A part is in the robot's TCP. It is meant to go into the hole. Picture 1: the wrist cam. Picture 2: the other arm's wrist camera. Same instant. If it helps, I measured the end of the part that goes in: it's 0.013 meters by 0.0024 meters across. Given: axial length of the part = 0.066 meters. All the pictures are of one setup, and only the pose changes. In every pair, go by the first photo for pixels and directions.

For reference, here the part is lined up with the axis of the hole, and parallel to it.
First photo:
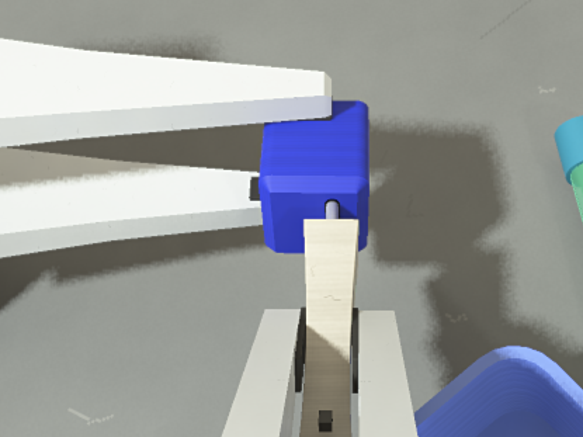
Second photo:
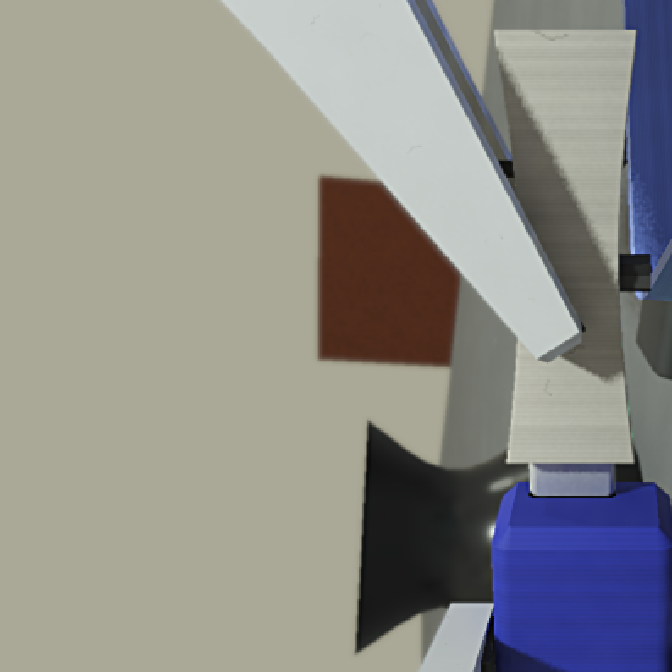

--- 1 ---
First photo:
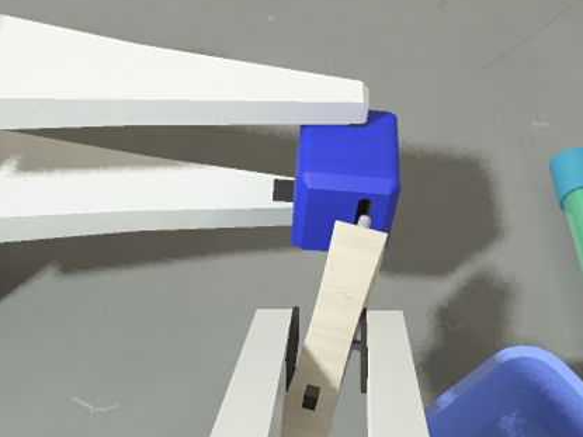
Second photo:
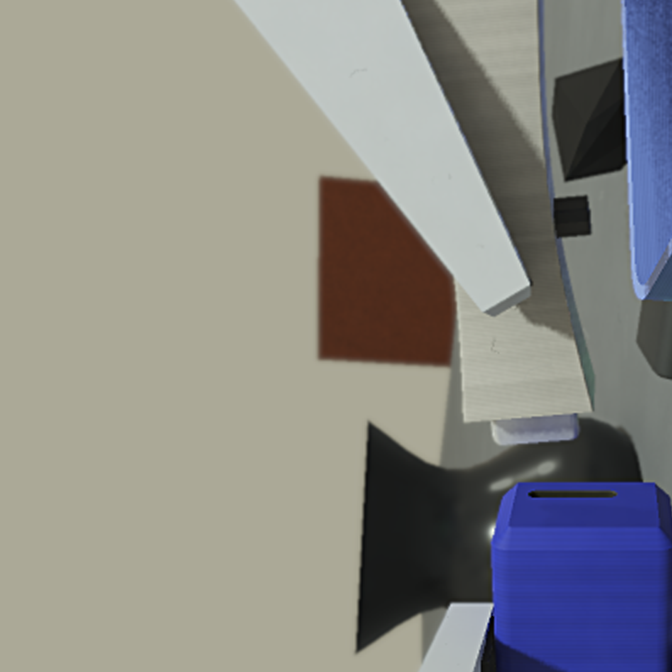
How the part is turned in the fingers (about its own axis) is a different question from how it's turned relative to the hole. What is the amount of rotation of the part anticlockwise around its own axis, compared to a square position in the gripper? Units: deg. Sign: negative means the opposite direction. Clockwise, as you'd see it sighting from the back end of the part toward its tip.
-8.0
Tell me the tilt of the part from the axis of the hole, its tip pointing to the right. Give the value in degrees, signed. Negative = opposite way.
11.9
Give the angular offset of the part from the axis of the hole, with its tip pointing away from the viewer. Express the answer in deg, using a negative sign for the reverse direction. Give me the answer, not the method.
7.4
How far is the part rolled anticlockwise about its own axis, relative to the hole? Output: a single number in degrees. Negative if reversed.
-1.0
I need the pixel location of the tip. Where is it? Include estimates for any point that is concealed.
(361, 236)
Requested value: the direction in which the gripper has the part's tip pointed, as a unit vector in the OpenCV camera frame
[0.22, -0.61, 0.76]
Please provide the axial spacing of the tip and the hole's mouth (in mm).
9 mm

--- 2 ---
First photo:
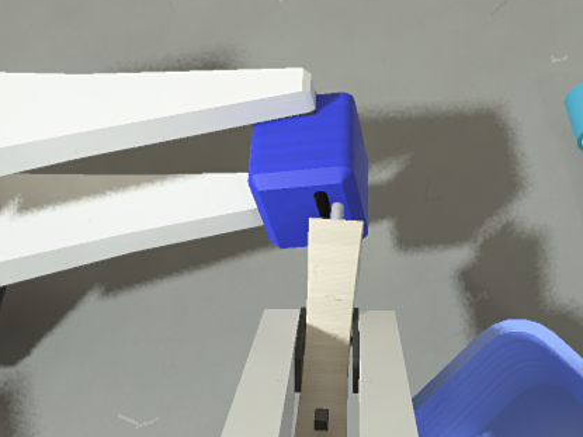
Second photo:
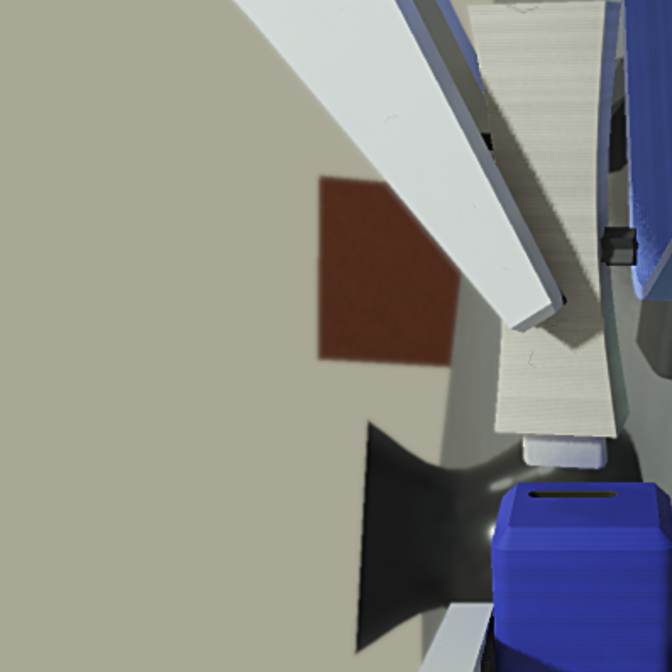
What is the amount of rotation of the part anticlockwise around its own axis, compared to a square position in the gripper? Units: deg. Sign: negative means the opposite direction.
-1.7
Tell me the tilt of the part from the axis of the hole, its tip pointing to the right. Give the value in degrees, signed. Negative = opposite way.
2.3
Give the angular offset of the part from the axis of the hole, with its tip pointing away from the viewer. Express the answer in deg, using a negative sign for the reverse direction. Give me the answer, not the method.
1.0
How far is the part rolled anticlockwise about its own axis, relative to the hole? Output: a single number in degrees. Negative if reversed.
-10.9
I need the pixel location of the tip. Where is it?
(337, 220)
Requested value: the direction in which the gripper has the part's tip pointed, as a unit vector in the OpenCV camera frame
[0.06, -0.75, 0.66]
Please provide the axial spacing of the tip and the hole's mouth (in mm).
4 mm

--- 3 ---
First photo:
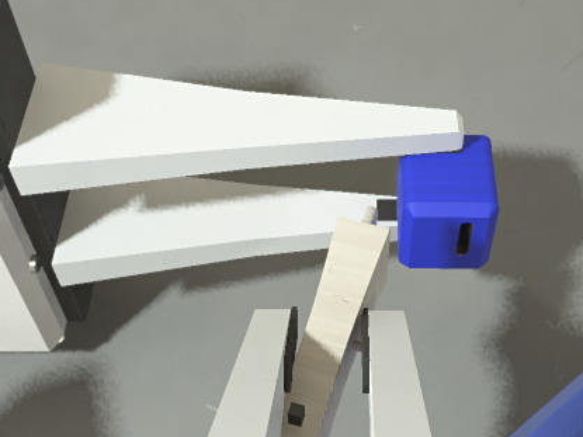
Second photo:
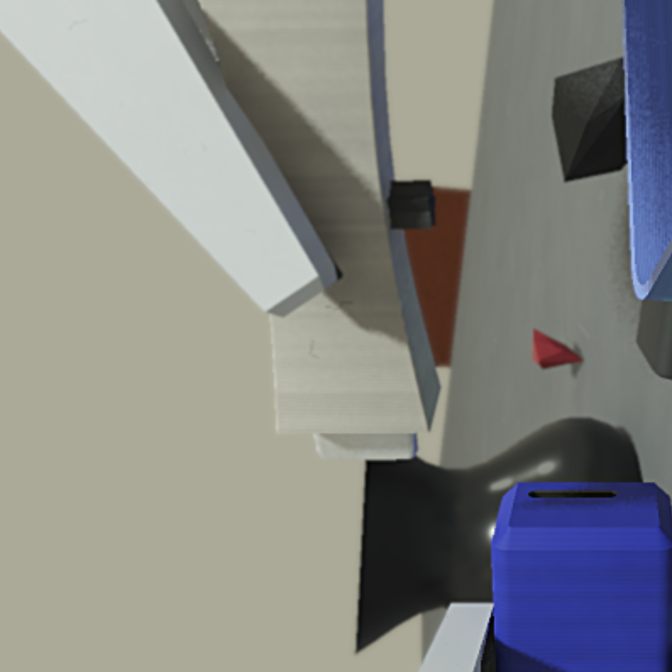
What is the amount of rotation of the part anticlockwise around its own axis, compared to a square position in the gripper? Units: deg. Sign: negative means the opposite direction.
-0.1
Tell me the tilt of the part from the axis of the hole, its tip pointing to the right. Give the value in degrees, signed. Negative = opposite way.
15.5
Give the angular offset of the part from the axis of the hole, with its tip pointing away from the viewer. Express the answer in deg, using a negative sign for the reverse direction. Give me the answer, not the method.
2.1
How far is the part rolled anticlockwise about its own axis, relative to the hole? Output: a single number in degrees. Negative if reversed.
0.0
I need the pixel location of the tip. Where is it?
(371, 224)
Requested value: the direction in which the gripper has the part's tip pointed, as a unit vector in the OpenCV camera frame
[0.29, -0.72, 0.63]
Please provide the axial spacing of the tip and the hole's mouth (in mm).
14 mm
